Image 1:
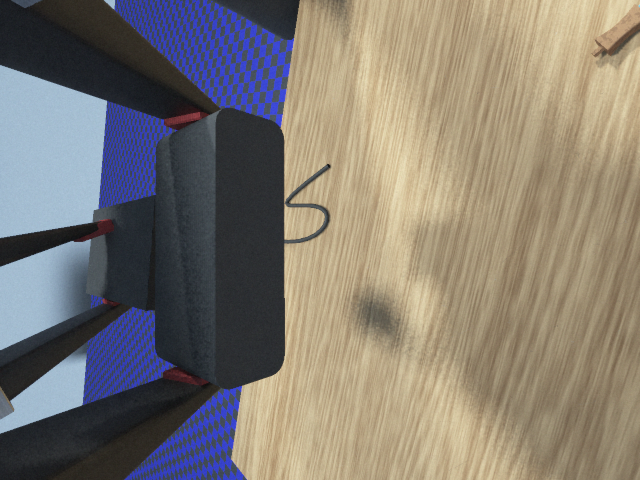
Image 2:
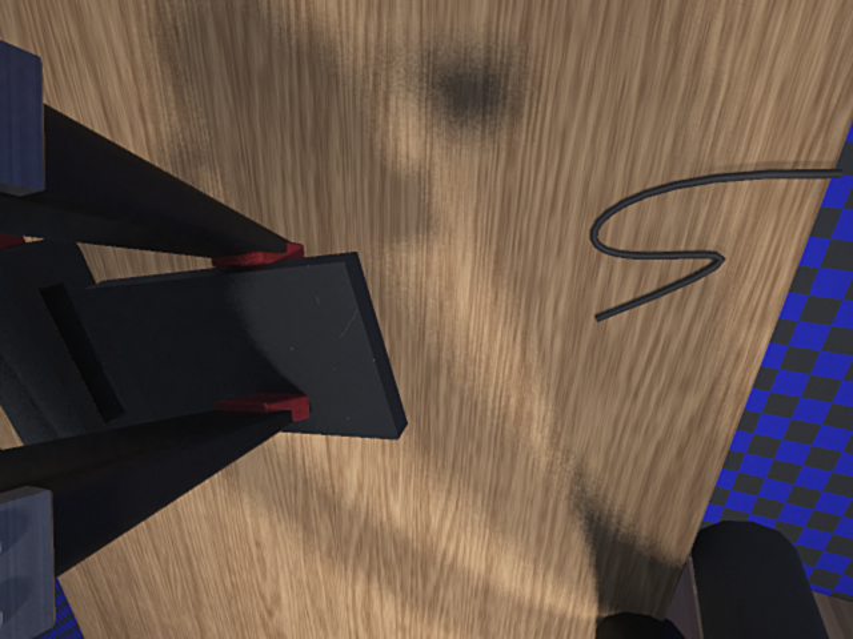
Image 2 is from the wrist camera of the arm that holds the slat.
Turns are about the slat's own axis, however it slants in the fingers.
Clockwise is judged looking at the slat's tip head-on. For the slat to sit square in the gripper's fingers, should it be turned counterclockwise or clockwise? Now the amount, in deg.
27 degrees counterclockwise

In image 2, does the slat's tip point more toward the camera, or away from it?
Away

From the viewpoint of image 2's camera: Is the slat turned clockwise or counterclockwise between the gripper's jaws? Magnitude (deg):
27 degrees counterclockwise

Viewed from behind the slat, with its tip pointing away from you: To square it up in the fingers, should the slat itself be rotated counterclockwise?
No
